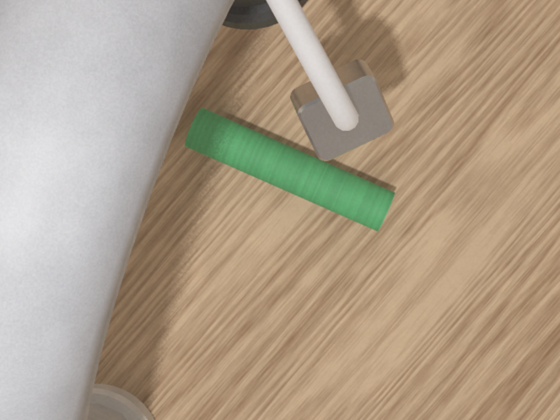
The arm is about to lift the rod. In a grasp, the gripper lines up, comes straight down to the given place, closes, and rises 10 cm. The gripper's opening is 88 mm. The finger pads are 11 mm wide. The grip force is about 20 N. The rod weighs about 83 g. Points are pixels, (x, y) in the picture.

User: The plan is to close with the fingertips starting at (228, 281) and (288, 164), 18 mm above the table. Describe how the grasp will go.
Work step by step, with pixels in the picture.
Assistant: Way in: a finger hits the rod at (294, 167).
Answer: A finger hits the rod on the way in.
